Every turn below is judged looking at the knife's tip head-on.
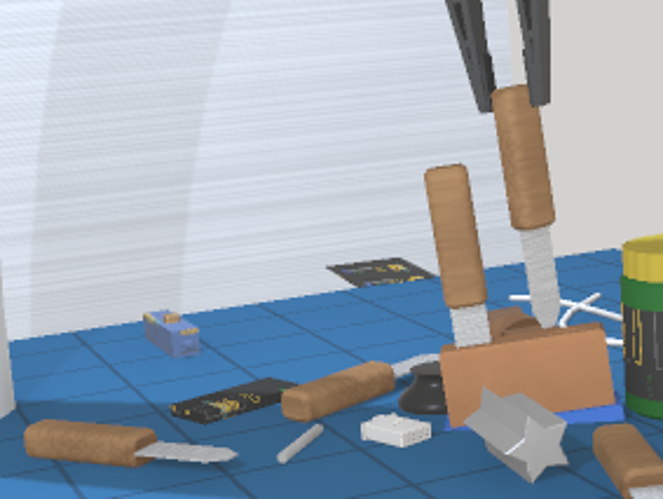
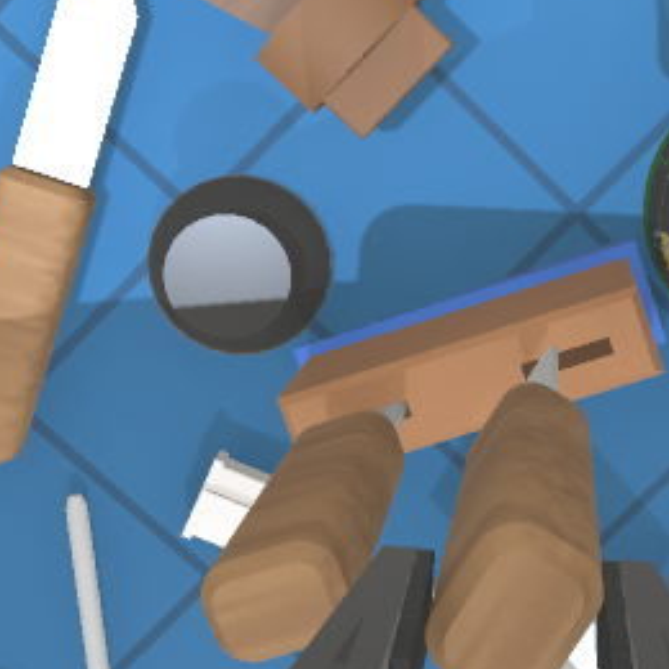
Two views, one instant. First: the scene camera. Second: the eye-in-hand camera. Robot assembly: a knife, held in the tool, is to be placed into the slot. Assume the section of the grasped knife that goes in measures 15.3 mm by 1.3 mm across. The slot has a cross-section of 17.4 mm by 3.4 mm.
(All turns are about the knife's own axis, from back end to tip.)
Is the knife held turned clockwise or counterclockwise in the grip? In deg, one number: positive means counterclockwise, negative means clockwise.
29
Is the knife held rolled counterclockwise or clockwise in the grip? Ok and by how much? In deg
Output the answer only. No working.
counterclockwise, 29 degrees
